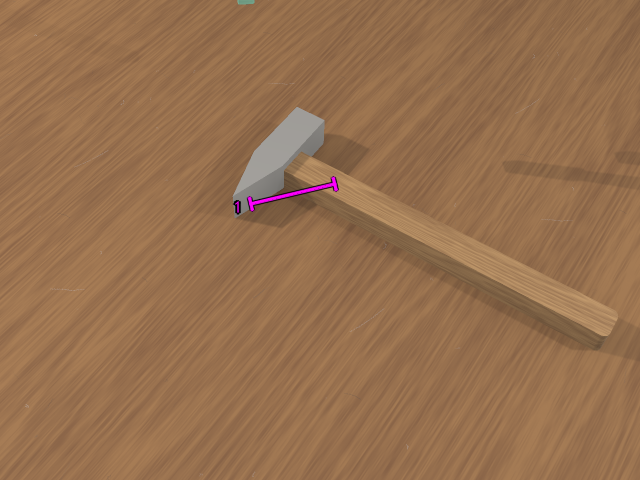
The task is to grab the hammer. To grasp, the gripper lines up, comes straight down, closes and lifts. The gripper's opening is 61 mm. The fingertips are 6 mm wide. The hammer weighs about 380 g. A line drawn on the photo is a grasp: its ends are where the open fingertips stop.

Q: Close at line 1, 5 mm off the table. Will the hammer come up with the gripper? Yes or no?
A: No
